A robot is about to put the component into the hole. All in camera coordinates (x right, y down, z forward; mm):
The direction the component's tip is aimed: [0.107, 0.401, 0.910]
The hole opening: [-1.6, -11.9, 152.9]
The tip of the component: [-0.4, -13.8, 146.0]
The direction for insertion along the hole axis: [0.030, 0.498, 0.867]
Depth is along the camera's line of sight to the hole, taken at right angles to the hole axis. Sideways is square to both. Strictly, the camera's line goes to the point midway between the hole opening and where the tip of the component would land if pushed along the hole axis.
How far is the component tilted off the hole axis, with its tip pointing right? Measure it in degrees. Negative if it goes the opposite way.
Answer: +5
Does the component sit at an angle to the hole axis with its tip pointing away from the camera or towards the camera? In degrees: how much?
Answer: Away, 6 degrees
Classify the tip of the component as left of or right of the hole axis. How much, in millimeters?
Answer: Right, 1.2 mm
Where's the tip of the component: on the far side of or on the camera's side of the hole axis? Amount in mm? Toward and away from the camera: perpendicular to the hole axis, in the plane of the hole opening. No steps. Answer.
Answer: Camera's side, 1.8 mm
